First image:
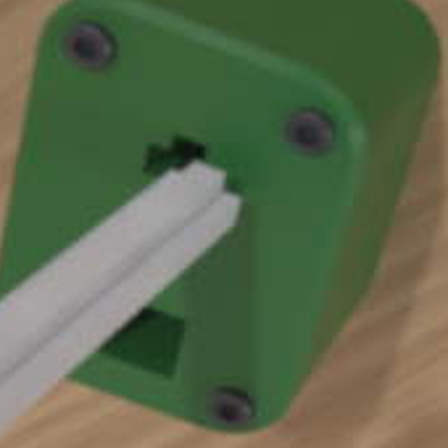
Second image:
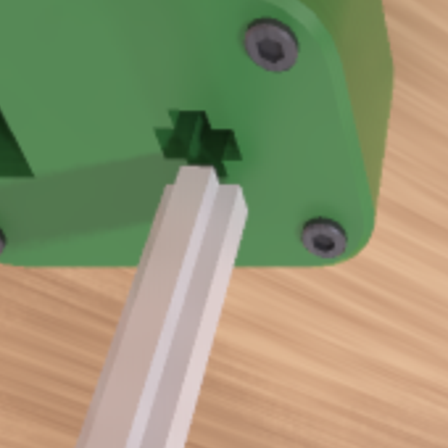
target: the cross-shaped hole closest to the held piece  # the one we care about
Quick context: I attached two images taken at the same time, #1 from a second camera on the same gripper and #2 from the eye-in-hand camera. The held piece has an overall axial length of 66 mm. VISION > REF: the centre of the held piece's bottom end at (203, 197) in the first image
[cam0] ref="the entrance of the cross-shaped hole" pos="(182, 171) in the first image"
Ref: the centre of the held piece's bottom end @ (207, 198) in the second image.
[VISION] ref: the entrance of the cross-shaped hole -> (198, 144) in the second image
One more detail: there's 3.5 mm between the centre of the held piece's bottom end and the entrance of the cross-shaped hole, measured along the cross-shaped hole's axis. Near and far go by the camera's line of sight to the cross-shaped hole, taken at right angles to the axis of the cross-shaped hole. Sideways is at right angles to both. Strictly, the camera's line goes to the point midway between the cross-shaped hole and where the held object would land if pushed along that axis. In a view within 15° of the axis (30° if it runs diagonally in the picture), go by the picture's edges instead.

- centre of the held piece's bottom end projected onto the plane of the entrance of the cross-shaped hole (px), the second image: (213, 175)
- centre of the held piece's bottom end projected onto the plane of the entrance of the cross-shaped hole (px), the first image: (218, 181)
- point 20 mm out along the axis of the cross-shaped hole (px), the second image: (159, 286)
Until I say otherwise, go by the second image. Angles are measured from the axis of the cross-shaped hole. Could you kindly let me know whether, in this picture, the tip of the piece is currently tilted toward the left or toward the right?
The tip is tilted toward the right.
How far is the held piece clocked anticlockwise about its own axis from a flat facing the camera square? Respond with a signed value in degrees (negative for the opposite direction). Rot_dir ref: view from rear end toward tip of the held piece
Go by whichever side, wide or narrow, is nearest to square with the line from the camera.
29
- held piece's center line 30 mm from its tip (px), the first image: (8, 358)
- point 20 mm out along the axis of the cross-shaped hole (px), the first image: (75, 269)
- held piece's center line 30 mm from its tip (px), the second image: (140, 415)
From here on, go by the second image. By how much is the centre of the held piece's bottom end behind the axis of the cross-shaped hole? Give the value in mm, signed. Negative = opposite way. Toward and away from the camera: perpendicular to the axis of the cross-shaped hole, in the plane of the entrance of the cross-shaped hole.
3
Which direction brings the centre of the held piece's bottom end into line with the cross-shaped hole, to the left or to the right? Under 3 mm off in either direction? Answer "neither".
neither
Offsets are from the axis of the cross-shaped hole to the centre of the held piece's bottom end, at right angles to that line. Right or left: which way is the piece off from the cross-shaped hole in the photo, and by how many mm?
Right, 2 mm
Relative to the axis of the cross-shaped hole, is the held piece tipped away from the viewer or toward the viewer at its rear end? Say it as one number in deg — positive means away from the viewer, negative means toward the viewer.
-3
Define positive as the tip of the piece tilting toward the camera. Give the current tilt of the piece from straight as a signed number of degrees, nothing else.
-3
